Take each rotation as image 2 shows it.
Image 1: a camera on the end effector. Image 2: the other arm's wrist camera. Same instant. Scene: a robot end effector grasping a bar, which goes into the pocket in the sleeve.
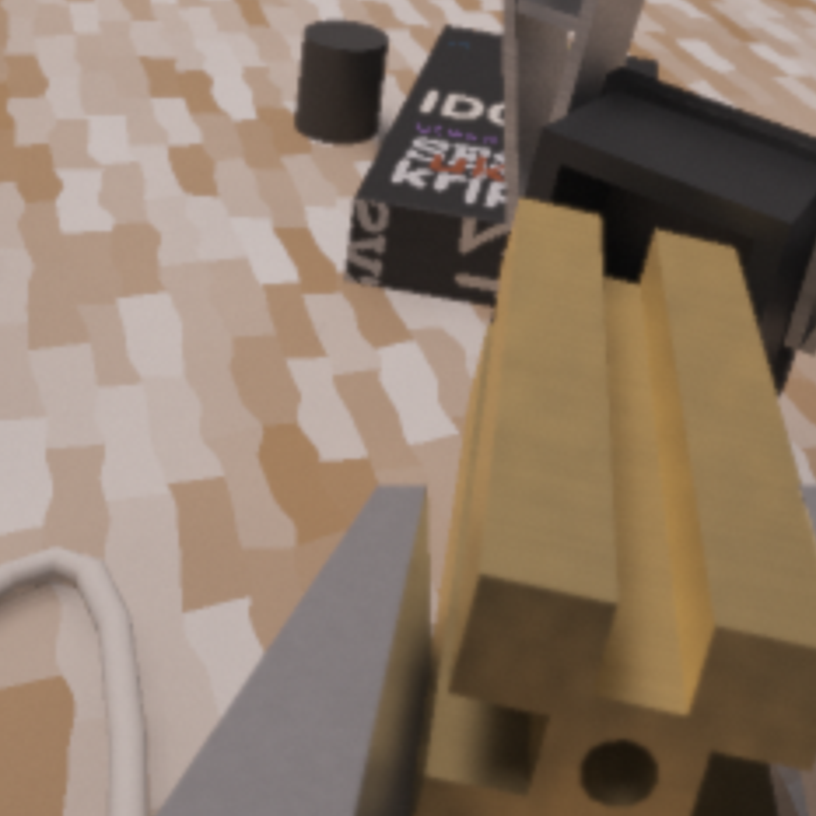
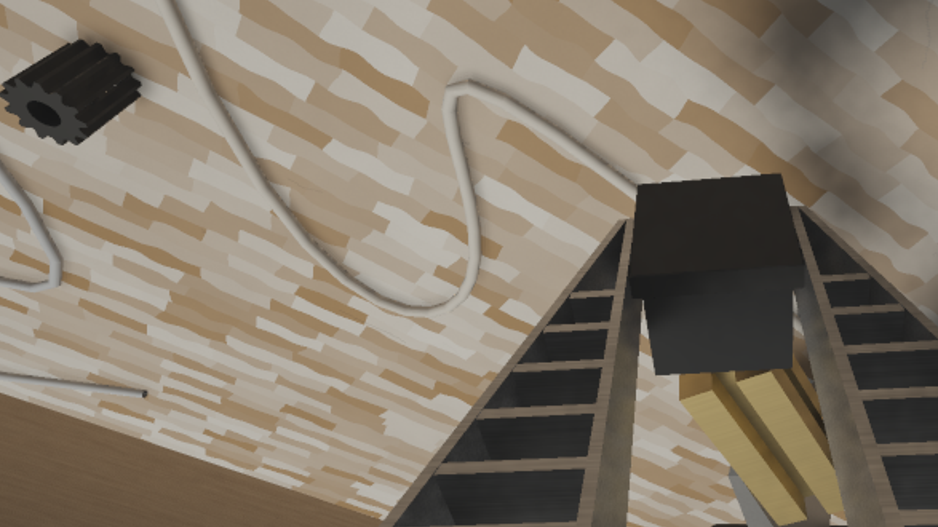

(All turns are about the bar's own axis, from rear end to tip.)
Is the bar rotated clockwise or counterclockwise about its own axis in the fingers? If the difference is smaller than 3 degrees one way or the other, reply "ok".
counterclockwise
